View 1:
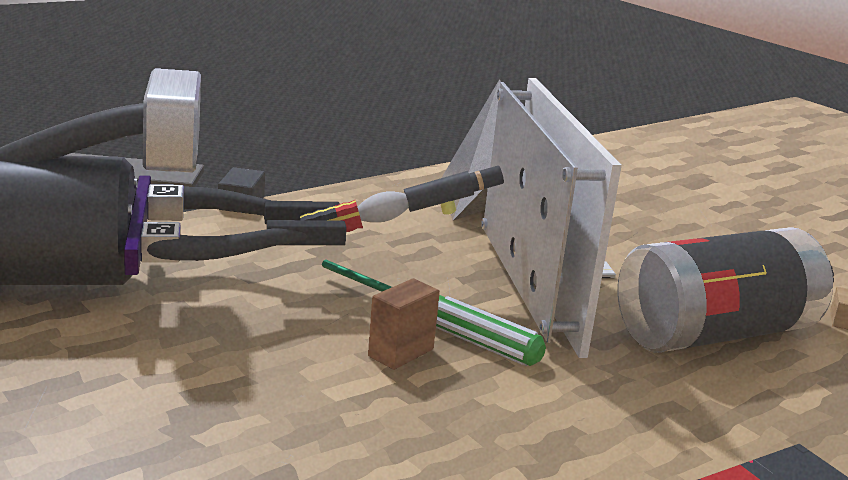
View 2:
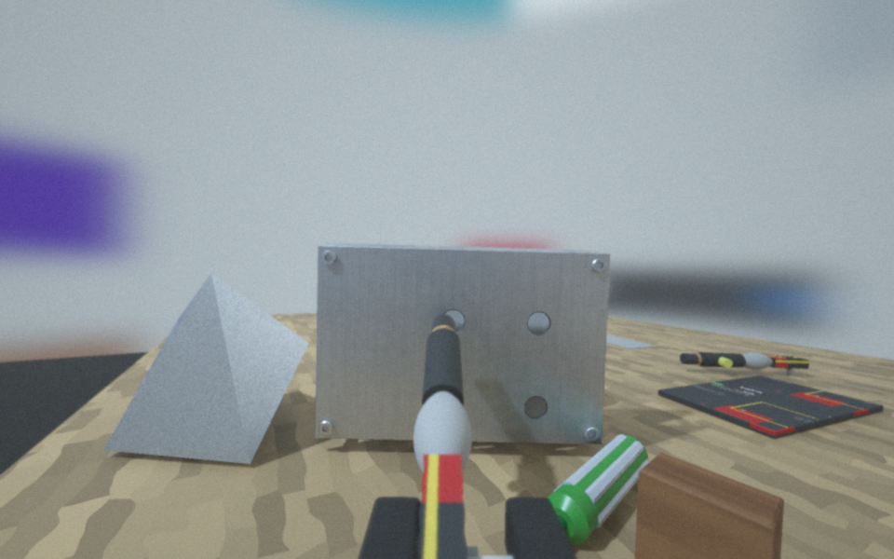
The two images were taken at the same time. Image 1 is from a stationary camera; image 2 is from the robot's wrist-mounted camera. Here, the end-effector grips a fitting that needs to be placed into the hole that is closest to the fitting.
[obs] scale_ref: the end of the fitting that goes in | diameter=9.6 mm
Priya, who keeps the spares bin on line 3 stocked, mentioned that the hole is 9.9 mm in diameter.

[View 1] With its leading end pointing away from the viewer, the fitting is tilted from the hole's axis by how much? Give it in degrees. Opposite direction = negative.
-6.2

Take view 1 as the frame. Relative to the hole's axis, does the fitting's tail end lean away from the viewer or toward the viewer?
away

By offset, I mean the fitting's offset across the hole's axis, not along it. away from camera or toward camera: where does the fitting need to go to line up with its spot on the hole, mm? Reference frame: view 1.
toward camera, 4.0 mm

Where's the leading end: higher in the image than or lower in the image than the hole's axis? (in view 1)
higher

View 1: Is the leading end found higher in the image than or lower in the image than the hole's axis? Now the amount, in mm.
higher, 1.7 mm

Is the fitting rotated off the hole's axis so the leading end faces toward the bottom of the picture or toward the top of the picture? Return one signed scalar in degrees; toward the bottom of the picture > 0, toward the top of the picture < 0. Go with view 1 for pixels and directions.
-16.4

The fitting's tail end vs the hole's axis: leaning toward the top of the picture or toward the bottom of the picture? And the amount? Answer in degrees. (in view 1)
down, 16.4°
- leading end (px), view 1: (501, 174)
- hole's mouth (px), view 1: (522, 178)
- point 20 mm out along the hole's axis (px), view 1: (483, 177)
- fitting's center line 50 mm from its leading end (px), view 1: (405, 200)
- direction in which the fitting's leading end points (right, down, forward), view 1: [0.96, -0.27, 0.07]
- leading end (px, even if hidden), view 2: (443, 324)
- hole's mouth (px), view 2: (453, 321)
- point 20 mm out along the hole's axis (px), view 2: (454, 328)
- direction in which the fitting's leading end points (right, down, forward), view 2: [-0.01, -0.33, 0.94]
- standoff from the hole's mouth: 9.9 mm
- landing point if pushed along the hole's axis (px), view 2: (443, 320)
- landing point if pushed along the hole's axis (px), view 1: (520, 174)
